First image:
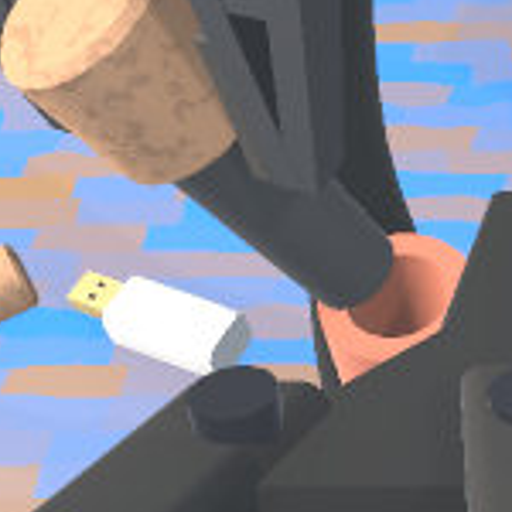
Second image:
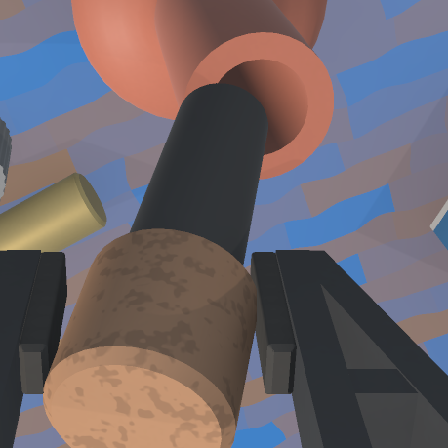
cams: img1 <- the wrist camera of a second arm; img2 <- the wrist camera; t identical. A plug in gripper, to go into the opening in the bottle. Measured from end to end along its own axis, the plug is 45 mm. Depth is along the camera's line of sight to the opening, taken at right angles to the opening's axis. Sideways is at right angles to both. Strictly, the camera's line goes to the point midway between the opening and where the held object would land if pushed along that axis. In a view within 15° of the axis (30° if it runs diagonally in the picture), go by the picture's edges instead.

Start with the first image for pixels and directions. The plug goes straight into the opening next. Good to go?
Not yet. Tilt the plug's back end 21° right, pivoting on its leading end. Move the plug 3.9 mm right and 2.6 mm towards the camera. Then guide it straight in.
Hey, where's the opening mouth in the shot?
[397, 294]
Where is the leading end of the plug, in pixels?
[353, 268]
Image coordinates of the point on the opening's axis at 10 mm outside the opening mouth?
[382, 237]
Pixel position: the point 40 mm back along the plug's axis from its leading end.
[108, 40]
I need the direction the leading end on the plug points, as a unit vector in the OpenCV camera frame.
[0.40, 0.50, 0.77]
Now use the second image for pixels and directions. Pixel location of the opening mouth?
[258, 108]
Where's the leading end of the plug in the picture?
[222, 123]
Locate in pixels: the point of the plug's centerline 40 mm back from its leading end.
[147, 381]
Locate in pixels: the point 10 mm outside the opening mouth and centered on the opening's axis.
[274, 138]
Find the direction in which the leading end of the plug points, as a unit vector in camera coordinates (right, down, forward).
[0.20, -0.66, 0.73]
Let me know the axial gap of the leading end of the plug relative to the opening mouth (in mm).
3.3 mm
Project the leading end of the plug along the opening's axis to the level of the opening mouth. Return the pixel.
[218, 114]
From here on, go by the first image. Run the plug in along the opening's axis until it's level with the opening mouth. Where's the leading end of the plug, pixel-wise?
[358, 286]
